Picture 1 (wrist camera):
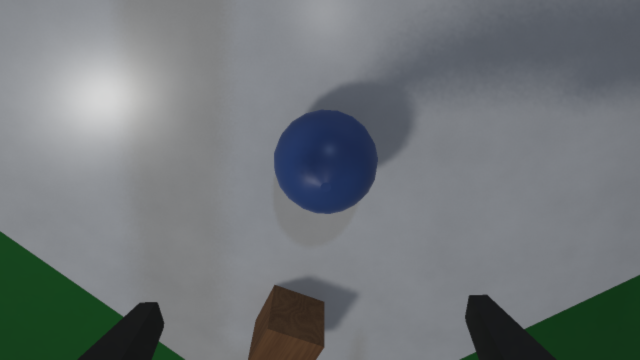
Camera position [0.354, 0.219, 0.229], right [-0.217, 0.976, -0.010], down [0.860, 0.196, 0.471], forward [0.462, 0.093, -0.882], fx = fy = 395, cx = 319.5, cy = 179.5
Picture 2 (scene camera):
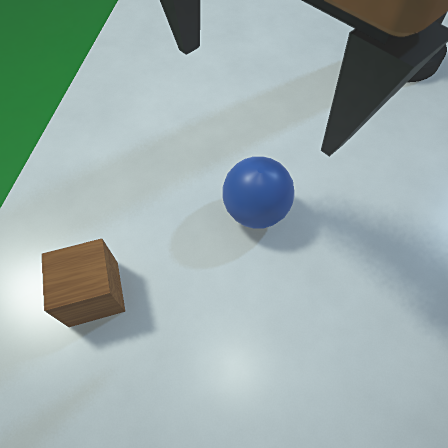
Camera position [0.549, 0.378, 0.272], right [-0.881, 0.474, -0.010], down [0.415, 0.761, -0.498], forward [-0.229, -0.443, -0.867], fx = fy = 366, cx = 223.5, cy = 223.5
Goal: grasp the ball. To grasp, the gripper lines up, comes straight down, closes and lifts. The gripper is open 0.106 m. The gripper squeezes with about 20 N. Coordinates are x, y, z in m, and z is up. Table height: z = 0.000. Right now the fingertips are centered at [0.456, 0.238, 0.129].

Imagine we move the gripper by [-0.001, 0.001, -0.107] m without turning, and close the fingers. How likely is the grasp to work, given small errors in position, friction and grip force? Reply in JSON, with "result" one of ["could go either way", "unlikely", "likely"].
{"result": "likely"}
